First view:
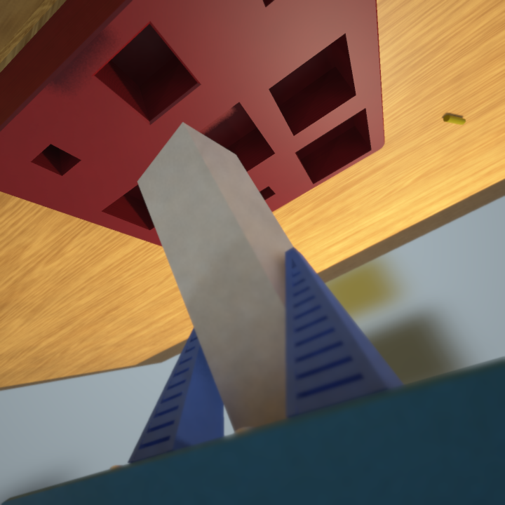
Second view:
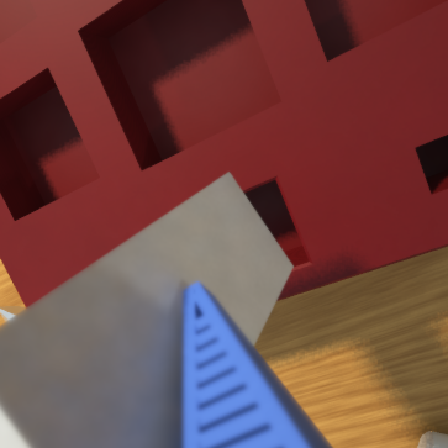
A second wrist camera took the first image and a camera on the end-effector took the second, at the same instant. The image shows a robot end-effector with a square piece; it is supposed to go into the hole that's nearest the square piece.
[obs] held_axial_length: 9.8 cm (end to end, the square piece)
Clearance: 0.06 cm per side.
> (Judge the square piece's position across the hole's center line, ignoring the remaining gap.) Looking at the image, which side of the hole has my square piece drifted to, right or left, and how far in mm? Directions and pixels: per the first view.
Right, 4.1 mm

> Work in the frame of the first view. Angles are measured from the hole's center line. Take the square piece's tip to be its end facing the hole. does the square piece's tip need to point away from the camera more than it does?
no

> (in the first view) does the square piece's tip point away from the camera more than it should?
yes

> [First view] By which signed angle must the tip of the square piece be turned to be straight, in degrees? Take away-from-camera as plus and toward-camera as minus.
-3°

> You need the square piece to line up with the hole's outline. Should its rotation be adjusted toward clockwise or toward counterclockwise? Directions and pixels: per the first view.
It should be adjusted toward clockwise.

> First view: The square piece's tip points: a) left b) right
a

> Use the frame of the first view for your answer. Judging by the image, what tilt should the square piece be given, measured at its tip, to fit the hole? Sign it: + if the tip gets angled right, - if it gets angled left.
6°

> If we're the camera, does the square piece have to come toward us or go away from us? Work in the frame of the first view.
toward us
